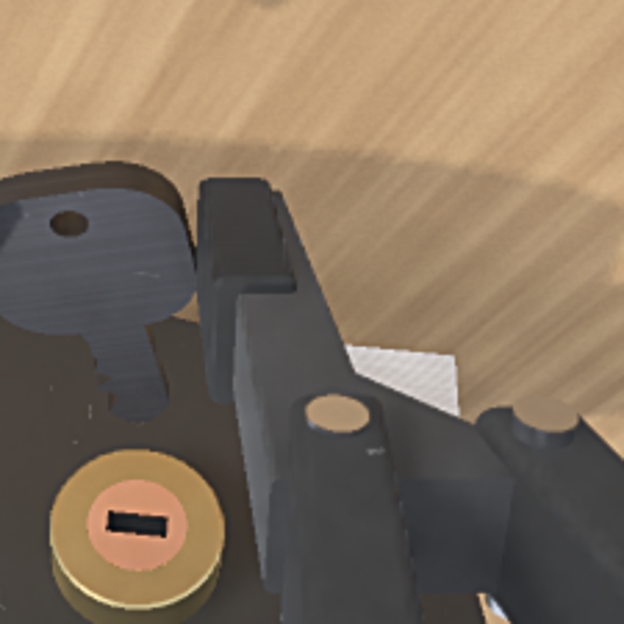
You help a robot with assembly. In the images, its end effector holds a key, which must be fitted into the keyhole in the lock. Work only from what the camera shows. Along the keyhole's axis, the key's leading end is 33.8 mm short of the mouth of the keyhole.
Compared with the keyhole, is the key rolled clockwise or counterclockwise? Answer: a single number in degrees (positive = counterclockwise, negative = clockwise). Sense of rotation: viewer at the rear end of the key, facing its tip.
7
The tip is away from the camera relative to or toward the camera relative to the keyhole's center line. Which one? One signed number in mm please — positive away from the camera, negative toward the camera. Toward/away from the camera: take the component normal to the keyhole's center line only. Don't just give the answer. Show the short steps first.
Tip at (140, 412), keyhole at (137, 524)
Gap along the axis ≈ 33.8 mm
Pushed straight in, it lands at (135, 542)
Its miss has a component of 18.4 px toward the camera
Scale that way ≈ 6.47 px/mm
Offset = 18.4 / 6.47 = 2.8 mm
Answer: -2.8
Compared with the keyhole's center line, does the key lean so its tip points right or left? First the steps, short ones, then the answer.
Tip at (140, 412)
30 mm back along its center line: (86, 257)
If it were straight, that would be at (147, 257)
The difference has a component of 60.7 px left
At about 9.51 px/mm, that's 60.7 / 9.51 = 6.4 mm
Its rear end leans asin(6.4 / 30) = 12° that way, so its tip points right
Answer: right
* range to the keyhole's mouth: 19.3 cm
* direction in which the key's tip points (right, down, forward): [0.21, 0.66, 0.72]
